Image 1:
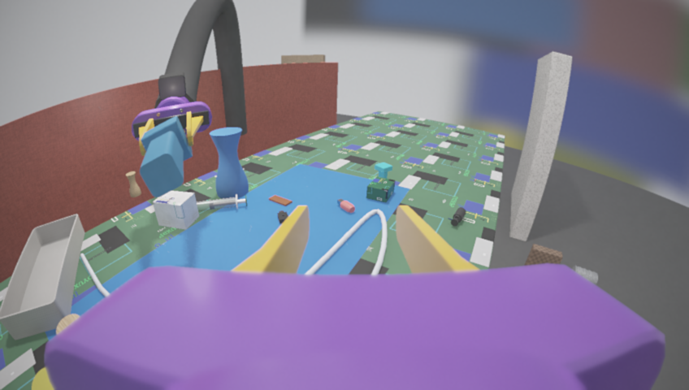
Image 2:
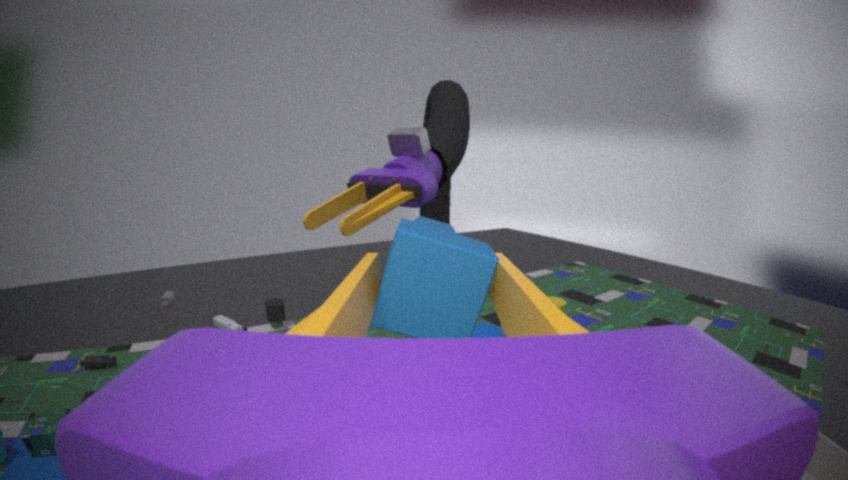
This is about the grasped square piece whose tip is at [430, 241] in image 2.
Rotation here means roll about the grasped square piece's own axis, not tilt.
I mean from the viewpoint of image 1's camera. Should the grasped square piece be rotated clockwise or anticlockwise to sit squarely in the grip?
clockwise
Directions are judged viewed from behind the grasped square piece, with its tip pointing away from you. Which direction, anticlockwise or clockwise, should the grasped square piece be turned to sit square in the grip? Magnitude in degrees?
anticlockwise, 17°
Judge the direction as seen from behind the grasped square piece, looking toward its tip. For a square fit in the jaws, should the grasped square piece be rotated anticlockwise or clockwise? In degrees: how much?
anticlockwise, 17°
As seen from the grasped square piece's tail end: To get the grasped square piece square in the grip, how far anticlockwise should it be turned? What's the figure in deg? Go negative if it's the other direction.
17
